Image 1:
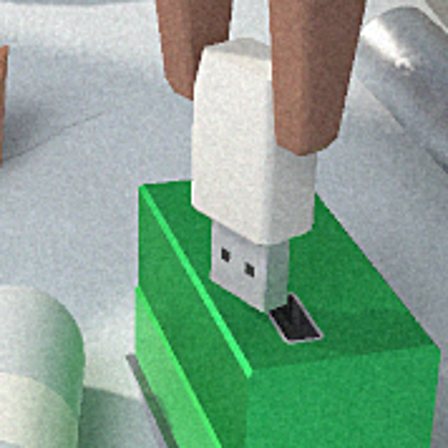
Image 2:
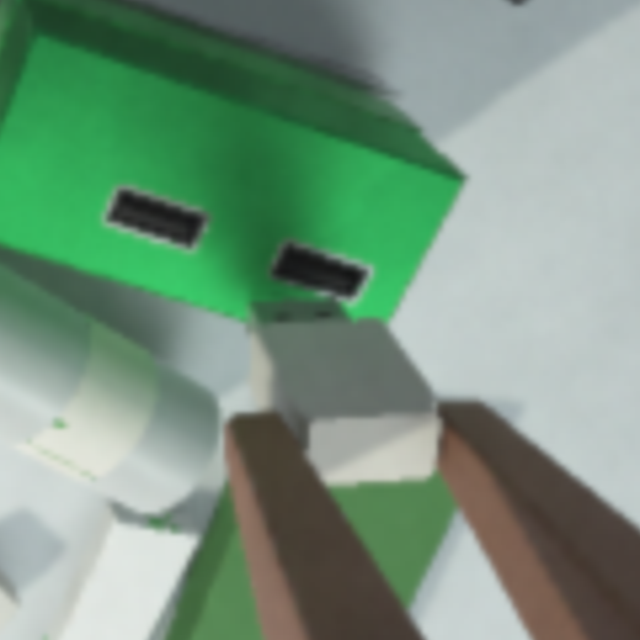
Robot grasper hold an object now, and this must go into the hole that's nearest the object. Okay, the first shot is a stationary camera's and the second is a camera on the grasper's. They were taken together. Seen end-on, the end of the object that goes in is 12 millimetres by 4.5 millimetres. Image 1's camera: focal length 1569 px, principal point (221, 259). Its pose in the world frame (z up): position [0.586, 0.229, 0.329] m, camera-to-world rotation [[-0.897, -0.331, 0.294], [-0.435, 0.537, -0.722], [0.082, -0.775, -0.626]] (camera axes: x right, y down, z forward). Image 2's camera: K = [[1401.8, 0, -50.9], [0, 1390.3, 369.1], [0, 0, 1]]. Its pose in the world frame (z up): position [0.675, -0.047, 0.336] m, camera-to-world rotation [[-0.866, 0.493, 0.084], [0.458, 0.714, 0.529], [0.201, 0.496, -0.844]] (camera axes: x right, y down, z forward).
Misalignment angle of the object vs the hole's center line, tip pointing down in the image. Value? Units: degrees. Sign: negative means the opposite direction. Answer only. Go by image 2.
0
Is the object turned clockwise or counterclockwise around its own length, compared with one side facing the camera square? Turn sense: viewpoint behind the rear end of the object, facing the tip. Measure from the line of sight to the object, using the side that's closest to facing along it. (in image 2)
Clockwise
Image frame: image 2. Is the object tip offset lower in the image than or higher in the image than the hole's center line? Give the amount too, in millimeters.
Lower, 4.6 mm
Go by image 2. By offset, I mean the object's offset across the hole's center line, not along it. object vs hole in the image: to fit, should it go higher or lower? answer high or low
high
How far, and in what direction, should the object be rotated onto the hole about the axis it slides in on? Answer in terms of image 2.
23 degrees clockwise
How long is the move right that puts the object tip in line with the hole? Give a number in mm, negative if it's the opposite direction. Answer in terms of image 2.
4.3
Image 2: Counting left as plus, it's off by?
4.3 mm
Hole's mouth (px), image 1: (290, 317)
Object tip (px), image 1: (247, 292)
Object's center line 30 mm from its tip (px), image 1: (256, 99)
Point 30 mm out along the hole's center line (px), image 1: (301, 127)
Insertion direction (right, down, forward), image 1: [-0.03, 0.88, 0.48]
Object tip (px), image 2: (291, 314)
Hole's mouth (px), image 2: (320, 271)
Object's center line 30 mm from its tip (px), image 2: (356, 423)
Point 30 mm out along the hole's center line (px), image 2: (390, 373)
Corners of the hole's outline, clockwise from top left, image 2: (286, 241), (370, 269), (353, 301), (270, 274)
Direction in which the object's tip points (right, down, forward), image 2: [-0.03, -0.45, 0.89]
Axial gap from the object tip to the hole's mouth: 3.6 mm
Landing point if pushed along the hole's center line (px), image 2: (285, 303)
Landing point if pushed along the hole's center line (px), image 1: (247, 313)
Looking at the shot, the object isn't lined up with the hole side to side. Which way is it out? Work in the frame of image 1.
Left
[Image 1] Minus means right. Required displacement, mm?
-6.2 mm
